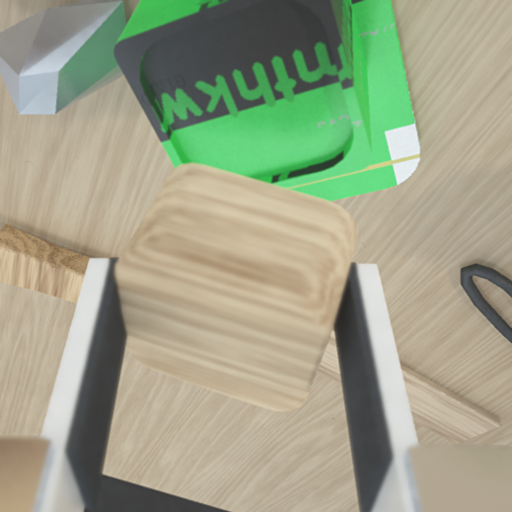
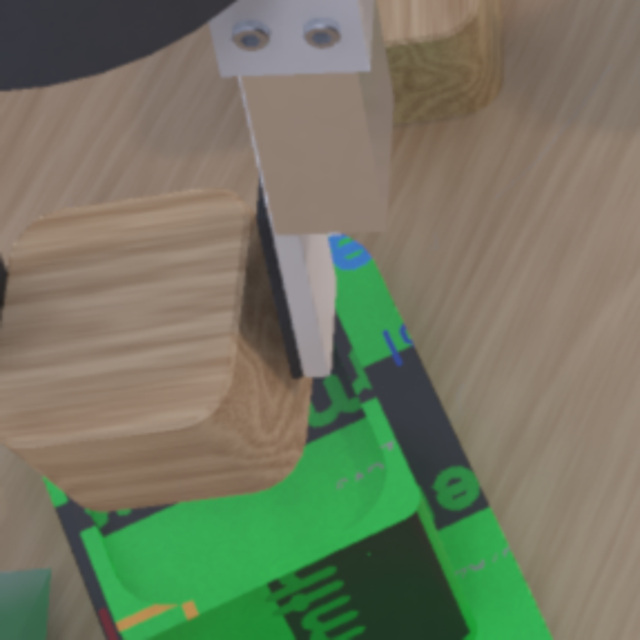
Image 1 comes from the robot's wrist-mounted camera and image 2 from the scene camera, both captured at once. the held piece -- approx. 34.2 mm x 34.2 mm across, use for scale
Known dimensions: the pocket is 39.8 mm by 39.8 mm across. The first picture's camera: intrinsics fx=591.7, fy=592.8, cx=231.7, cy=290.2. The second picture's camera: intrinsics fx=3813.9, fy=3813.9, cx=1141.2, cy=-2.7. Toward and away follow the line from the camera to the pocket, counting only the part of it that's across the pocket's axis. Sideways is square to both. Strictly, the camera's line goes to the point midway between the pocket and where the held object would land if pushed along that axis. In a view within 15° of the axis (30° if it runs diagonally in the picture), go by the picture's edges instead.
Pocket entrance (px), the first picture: (248, 109)
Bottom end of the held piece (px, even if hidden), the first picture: (255, 247)
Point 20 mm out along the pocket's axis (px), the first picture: (237, 165)
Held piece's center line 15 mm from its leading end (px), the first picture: (229, 309)
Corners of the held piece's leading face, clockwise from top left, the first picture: (171, 155), (362, 210), (323, 322), (173, 274)
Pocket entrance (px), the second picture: (225, 455)
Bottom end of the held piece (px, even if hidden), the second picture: (196, 385)
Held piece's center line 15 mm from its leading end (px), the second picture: (143, 338)
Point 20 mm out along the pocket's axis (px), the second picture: (188, 382)
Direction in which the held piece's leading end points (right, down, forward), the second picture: [0.25, 0.49, 0.84]
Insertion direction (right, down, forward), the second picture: [0.06, 0.59, 0.80]
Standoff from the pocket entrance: 32.9 mm
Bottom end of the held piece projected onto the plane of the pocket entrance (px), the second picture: (257, 505)
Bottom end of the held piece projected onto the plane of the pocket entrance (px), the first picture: (269, 146)

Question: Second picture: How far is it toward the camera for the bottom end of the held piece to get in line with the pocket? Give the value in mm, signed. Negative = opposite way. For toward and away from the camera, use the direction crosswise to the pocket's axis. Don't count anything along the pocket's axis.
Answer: -10.0

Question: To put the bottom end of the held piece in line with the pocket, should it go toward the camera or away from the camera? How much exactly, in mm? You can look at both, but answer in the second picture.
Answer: Away, 10.0 mm

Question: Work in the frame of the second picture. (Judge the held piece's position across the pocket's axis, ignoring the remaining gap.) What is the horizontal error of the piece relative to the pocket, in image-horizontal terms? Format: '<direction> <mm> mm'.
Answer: right 0.8 mm

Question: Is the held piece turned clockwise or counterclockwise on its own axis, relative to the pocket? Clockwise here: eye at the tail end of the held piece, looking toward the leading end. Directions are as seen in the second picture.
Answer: Clockwise

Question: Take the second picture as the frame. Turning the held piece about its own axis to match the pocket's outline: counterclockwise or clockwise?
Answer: Counterclockwise

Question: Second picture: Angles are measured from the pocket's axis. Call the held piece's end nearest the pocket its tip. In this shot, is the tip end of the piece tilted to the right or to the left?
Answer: It's tilted to the right.

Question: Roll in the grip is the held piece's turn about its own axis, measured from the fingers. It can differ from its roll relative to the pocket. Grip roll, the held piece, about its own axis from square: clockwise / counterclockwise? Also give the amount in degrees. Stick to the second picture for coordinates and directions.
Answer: Clockwise, 3°
